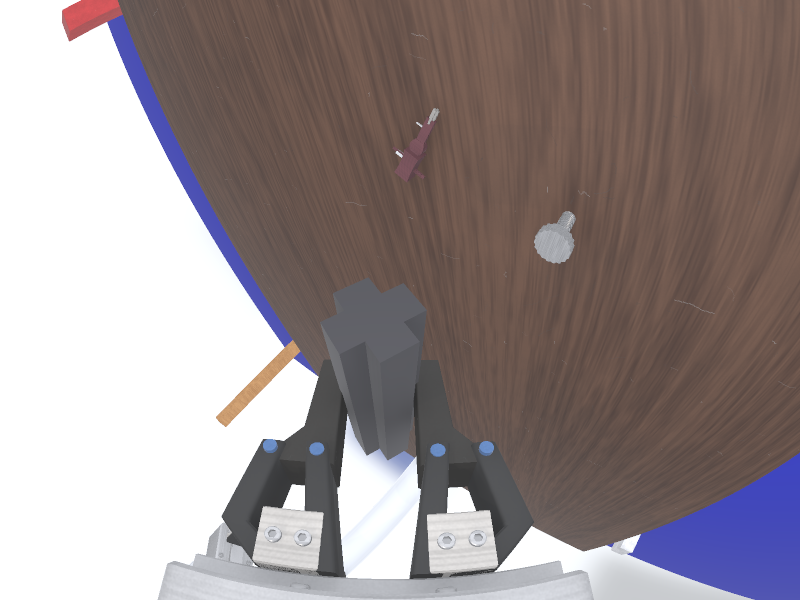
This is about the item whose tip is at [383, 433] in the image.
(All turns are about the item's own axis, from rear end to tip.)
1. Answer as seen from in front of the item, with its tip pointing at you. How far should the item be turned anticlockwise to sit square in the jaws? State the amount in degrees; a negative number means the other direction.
31.7
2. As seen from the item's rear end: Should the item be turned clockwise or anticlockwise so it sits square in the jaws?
clockwise
